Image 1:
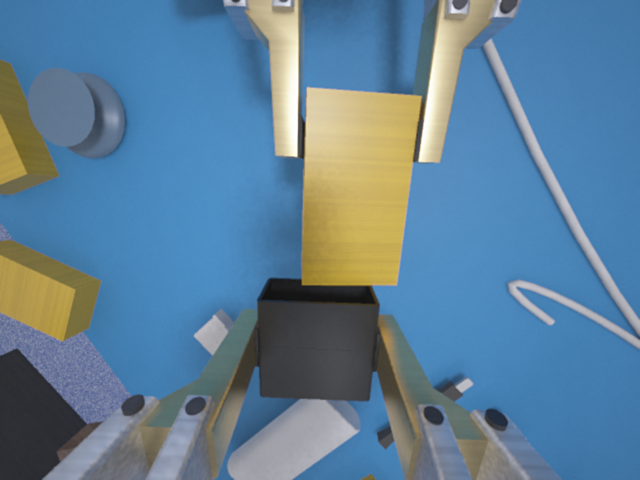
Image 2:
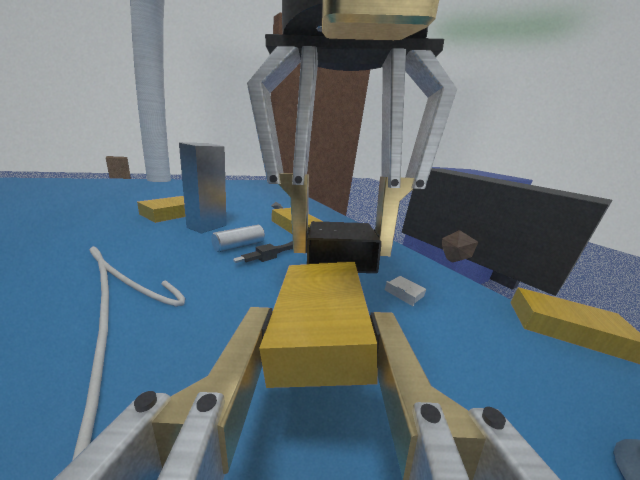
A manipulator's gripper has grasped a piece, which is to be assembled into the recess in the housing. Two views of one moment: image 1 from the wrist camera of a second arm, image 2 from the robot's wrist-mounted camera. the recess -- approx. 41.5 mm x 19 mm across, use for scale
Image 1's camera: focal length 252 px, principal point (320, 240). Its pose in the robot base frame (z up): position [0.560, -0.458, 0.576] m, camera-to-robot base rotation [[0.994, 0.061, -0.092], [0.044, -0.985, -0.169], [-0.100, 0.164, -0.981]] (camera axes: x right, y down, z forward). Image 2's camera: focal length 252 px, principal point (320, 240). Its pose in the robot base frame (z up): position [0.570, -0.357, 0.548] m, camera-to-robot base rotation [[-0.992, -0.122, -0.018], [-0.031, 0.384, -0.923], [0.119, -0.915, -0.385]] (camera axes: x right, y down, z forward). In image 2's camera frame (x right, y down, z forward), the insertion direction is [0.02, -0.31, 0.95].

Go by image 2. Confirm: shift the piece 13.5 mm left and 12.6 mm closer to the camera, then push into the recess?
Not yet. That move goes the wrong way. Turn the piece 6 degrees clockwise, as seen from its tail end. Shift the piece 13.5 mm right and 12.6 mm closer to the camera. Then push it straight in.

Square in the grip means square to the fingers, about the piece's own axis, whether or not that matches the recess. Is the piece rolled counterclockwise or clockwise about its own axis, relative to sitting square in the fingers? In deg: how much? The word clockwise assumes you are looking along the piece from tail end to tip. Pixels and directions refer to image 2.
Counterclockwise, 6 degrees
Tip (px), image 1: (346, 276)
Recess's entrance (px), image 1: (318, 290)
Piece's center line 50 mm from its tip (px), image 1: (354, 160)
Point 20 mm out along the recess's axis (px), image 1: (320, 241)
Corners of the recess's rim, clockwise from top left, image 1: (271, 278), (367, 282), (376, 304), (260, 299)
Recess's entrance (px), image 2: (343, 256)
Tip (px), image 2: (322, 276)
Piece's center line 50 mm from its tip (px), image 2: (320, 327)
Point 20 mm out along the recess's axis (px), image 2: (345, 269)
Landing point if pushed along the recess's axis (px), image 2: (322, 276)
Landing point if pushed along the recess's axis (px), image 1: (346, 277)
